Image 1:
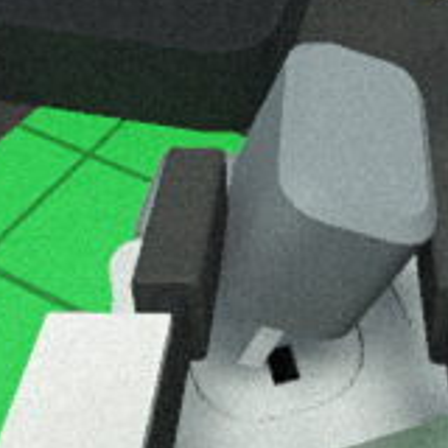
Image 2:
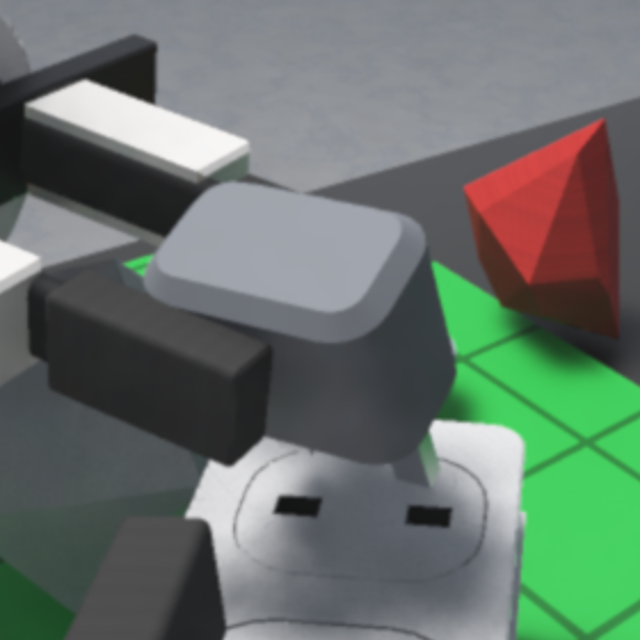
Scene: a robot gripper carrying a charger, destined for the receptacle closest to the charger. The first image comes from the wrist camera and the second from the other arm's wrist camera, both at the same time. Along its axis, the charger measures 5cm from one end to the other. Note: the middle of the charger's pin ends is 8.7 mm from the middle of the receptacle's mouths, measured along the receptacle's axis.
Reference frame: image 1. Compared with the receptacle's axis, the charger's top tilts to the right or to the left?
Right

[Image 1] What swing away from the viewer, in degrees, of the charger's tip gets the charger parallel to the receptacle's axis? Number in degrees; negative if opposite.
-4

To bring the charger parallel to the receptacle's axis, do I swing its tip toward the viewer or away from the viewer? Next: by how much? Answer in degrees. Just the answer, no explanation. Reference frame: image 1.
Toward, 4 degrees

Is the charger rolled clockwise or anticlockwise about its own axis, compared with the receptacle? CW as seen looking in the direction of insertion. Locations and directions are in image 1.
Clockwise

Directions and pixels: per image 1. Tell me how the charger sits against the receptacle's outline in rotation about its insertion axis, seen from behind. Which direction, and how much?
Clockwise, 19 degrees

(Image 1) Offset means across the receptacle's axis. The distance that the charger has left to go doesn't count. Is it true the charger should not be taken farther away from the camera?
No

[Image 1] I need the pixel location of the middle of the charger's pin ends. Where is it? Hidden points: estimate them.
(253,296)

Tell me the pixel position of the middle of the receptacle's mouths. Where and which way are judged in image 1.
(266,315)

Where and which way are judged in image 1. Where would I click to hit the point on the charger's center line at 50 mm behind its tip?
(365,122)

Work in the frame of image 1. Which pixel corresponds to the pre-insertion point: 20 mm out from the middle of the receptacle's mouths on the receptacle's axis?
(267,250)

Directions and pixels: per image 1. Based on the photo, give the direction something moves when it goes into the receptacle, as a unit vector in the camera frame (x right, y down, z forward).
[-0.05, 0.78, 0.62]

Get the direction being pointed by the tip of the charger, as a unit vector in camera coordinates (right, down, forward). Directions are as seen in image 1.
[-0.38, 0.69, 0.61]

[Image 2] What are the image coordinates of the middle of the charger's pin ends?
(359,459)

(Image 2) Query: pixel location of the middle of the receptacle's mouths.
(363,511)

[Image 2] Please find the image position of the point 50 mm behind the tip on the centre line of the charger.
(278,243)

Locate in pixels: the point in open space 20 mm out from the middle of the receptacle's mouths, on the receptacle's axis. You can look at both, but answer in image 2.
(361,413)

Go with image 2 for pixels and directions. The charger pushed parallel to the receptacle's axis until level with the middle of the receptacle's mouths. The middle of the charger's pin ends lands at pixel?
(360,500)

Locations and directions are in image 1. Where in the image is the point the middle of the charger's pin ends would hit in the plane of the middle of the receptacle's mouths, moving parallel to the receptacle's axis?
(253,323)
